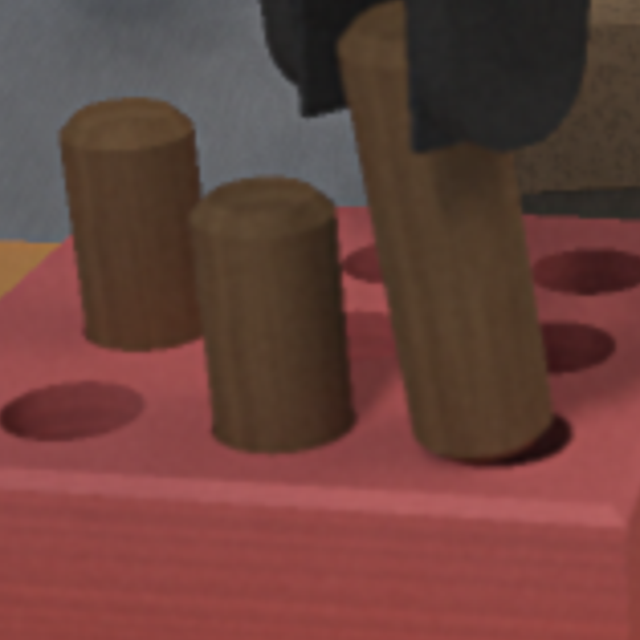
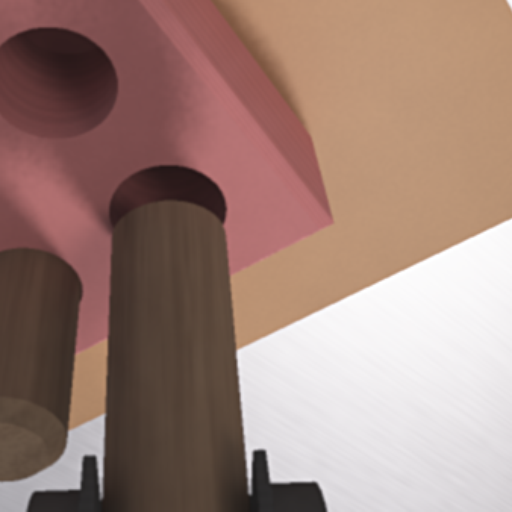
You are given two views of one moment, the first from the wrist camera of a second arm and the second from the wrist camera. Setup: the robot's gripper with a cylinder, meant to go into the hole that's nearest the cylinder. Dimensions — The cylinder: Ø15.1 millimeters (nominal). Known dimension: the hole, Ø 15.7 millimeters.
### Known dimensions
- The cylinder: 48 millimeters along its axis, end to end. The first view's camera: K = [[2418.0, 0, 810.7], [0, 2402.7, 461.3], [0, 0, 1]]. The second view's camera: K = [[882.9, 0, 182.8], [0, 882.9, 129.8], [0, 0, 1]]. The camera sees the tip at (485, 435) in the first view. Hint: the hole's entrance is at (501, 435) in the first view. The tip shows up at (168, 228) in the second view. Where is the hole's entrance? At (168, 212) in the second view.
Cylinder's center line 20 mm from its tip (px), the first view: (456, 271)
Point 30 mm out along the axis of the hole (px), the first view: (486, 174)
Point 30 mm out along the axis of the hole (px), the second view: (172, 396)
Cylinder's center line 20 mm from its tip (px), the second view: (172, 357)
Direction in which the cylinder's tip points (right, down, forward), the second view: [-0.03, -0.67, 0.74]
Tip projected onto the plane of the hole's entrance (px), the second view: (168, 224)
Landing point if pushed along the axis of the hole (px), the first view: (486, 442)
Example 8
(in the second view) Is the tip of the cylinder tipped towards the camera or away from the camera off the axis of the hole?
Towards
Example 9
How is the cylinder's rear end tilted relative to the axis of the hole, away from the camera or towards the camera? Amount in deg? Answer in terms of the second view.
Away, 8°
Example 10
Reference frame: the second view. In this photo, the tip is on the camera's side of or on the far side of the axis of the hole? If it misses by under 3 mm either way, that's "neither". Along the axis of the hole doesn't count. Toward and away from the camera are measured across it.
neither
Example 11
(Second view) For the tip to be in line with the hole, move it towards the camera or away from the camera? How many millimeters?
Towards, 2.2 mm
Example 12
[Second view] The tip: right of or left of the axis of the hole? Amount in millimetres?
0.0 mm
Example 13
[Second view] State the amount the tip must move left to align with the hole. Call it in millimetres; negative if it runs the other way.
0.0
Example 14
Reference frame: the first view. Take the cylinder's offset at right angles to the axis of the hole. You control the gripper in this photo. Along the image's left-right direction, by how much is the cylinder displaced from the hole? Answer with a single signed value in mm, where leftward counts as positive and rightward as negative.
+1.6 mm
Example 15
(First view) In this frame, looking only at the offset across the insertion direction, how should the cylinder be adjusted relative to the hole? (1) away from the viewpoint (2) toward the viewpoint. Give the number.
1
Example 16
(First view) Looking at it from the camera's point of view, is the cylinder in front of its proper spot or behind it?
front
